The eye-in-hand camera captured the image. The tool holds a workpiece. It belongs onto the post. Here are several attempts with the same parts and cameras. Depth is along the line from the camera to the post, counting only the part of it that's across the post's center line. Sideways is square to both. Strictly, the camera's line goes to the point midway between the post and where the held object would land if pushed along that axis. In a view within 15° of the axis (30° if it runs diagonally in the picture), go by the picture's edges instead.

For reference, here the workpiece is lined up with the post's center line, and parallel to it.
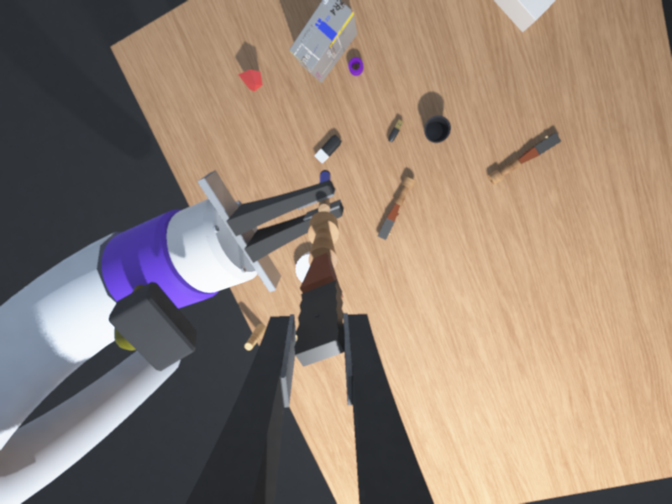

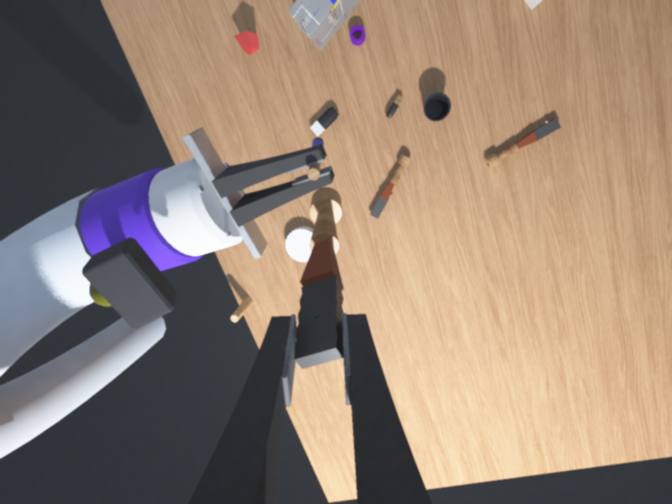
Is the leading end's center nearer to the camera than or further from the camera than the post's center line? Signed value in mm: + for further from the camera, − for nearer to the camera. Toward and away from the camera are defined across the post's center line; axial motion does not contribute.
5

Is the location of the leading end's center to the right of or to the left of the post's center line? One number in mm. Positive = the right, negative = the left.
9
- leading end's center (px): [326, 200]

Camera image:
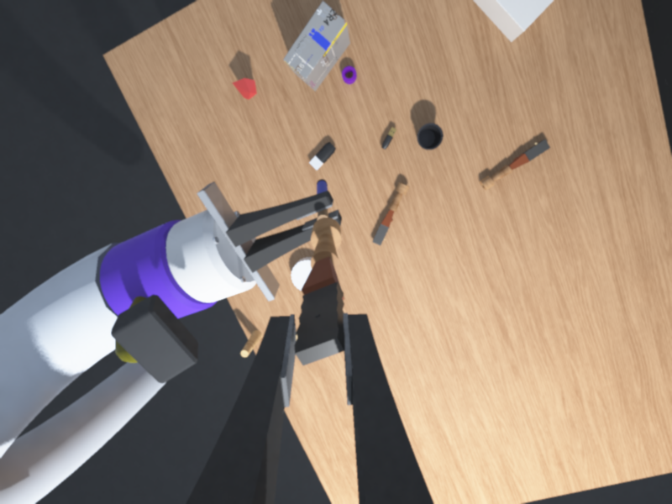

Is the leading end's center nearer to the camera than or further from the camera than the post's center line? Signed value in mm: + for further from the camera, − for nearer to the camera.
-3

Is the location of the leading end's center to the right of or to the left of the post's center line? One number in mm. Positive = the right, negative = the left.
2
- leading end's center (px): [326, 230]

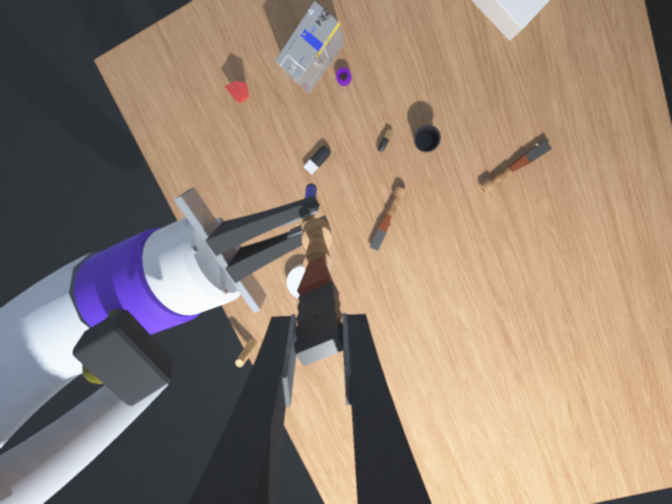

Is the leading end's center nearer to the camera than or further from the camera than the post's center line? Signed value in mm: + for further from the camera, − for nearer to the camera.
-2

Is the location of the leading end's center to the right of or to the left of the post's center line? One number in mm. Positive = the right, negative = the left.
5
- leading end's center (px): [316, 231]

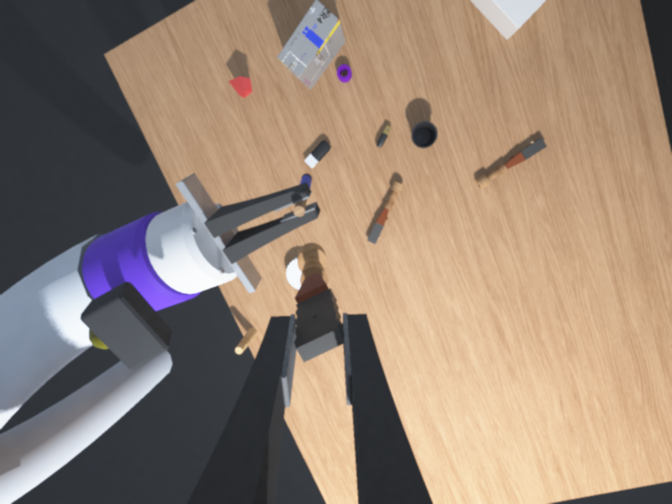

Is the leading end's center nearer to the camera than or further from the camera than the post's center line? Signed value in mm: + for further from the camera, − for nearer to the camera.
15

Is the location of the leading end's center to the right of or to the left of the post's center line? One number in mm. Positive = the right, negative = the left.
12
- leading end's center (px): [311, 256]

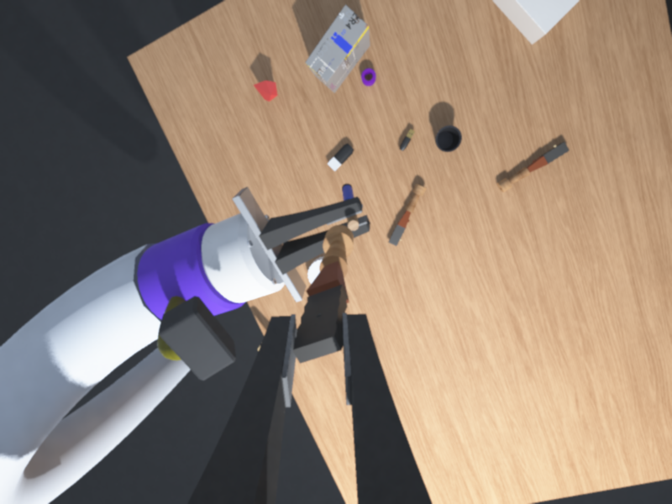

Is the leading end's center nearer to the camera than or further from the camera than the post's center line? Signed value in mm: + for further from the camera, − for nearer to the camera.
-6

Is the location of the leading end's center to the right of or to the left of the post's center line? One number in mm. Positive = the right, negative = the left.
-9
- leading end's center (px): [339, 238]

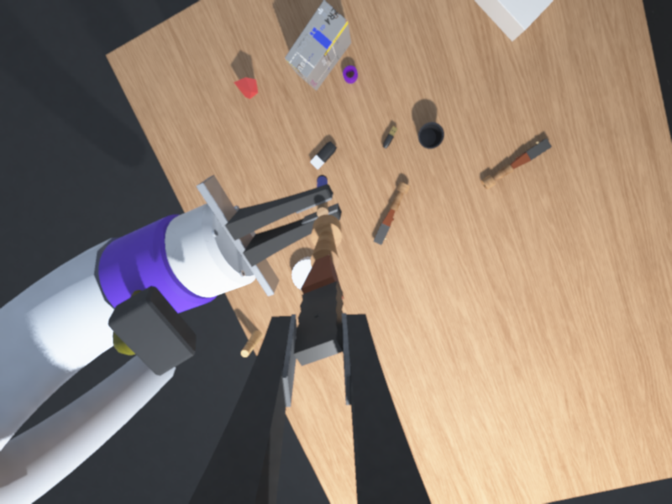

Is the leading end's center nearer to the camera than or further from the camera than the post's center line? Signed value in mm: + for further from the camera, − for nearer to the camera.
0

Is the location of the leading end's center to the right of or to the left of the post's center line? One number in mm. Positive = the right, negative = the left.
2
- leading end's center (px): [327, 227]

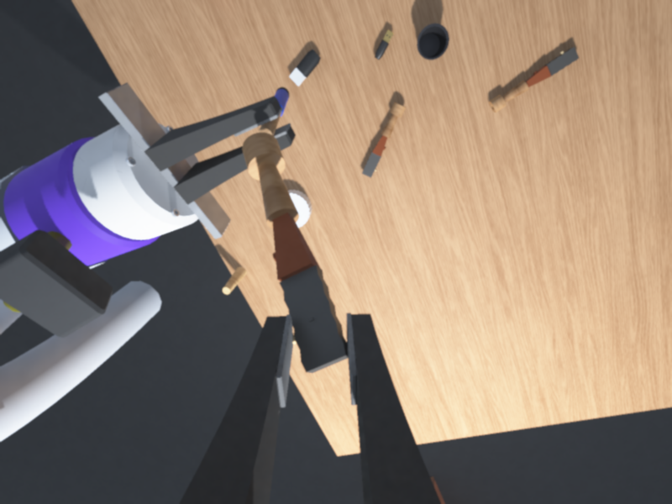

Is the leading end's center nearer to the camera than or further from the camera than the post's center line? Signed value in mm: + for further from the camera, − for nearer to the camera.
0

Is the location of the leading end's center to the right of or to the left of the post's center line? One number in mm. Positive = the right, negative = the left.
0
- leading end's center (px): [260, 146]
